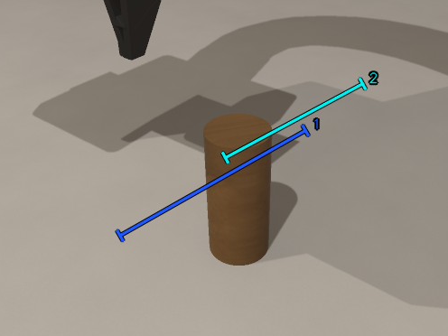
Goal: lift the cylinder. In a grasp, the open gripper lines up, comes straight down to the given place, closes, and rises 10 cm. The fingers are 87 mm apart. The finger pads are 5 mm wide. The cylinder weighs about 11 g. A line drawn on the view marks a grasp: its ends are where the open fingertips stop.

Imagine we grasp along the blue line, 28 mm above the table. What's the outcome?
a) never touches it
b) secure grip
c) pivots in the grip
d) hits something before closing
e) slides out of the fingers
b
